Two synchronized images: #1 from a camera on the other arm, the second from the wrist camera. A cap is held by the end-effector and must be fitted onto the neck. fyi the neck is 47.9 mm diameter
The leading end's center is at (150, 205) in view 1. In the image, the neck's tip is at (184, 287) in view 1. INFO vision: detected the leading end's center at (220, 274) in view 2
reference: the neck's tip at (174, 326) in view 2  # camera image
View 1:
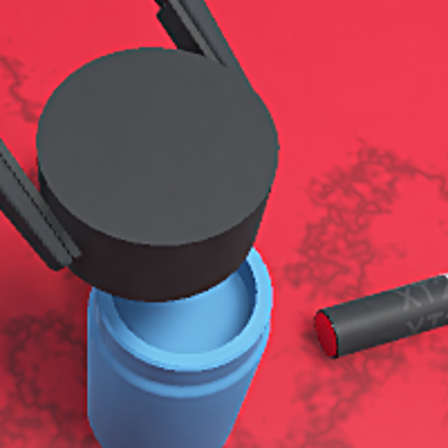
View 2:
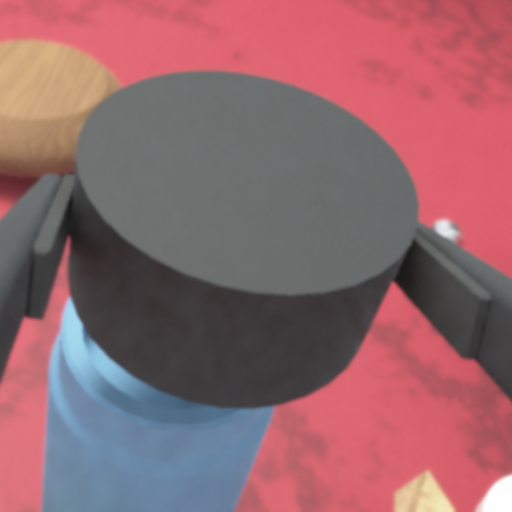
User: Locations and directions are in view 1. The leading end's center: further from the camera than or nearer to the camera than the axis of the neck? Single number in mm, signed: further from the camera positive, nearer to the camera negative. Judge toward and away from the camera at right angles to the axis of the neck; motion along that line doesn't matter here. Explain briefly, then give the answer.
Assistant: View 1: leading end at (150, 205), neck at (184, 287)
View 2: leading end at (220, 274), neck at (174, 326)
Let g be the gap along the axis, d the offset away from view 1's camera, and s the offset to the right in view 1
s ≈ -11.6 mm
In view 1 it looks 18.0 mm out along the axis: 0.48 g + 0.87 d + 0.04 s = 18.0
In view 2 it looks 10.4 mm out along the axis: 0.63 g - 0.59 d + 0.51 s = 10.4
Solving: g = 30.2 mm, d = 4.6 mm
Answer: 4.6
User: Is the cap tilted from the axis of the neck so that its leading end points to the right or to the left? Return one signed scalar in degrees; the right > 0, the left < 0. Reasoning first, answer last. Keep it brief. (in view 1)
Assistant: Leading end at (150, 205)
20 mm back along its center line: (156, 156)
If it were straight, that would be at (156, 156)
The difference has a component of 0.0 px to the left
At about 4.47 px/mm, that's 0.0 / 4.47 = 0.0 mm
Its top leans asin(0.0 / 20) = 0° that way
Answer: 0
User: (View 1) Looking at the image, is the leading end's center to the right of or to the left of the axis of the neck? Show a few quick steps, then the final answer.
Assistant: Leading end at (150, 205), neck at (184, 287)
Gap along the axis ≈ 30.1 mm
Pushed straight on, it lands at (143, 266)
Its miss has a component of 43.2 px to the left
Scale that way ≈ 3.71 px/mm
Offset = 43.2 / 3.71 = 11.6 mm
Answer: left
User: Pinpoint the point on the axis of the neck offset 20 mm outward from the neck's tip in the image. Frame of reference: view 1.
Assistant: (191, 249)
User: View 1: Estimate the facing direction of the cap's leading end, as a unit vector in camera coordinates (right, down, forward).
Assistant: [-0.05, 0.45, 0.89]
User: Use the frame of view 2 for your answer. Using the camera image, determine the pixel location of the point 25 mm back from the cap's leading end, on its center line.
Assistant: (249, 165)
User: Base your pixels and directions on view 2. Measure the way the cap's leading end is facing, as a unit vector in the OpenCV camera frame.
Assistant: [-0.17, 0.78, 0.60]
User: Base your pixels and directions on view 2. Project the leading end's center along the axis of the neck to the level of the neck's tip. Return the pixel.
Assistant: (193, 375)
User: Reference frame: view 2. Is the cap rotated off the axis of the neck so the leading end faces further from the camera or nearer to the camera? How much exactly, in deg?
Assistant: 0°
